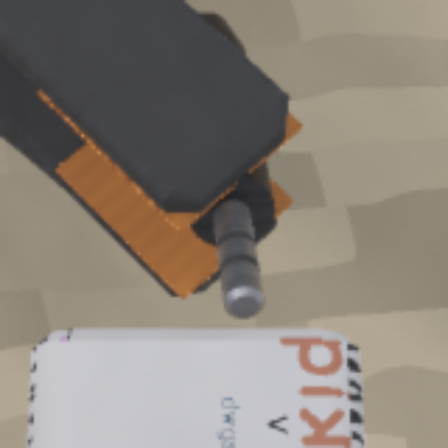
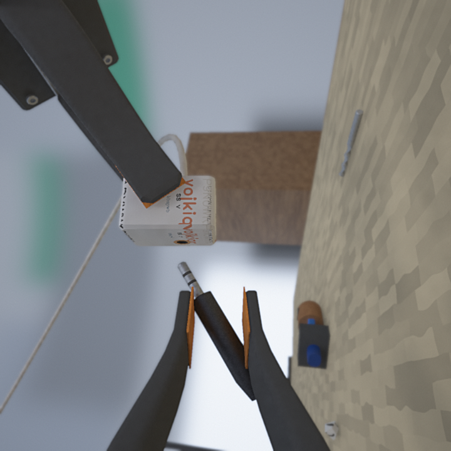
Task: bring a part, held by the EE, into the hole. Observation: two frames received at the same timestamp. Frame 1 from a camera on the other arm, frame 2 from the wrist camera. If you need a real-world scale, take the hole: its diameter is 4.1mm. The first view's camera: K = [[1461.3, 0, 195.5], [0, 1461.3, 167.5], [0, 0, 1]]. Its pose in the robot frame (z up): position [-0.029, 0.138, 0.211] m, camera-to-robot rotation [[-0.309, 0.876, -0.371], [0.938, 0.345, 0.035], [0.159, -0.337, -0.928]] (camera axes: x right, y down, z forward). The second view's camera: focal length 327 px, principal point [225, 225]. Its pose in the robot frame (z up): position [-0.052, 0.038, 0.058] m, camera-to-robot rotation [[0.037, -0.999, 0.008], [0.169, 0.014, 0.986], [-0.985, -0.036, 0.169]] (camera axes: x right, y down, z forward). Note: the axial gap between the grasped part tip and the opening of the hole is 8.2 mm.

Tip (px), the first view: [244, 307]
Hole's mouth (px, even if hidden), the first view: [259, 401]
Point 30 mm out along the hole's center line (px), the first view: [253, 80]
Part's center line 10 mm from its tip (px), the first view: [234, 237]
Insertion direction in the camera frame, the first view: [0.00, 0.90, -0.43]
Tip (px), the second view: [180, 263]
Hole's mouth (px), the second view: [182, 242]
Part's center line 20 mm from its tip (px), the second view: [209, 312]
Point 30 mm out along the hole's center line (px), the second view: [179, 327]
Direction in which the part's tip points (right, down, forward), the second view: [-0.53, -0.79, 0.32]
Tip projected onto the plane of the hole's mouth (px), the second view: [181, 241]
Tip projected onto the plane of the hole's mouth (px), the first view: [246, 400]
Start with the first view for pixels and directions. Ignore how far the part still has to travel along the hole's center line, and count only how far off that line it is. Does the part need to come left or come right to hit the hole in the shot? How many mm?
Right, 1 mm
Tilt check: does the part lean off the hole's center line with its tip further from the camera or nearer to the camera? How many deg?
31 degrees nearer
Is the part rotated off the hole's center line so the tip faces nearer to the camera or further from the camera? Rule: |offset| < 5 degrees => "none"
Nearer
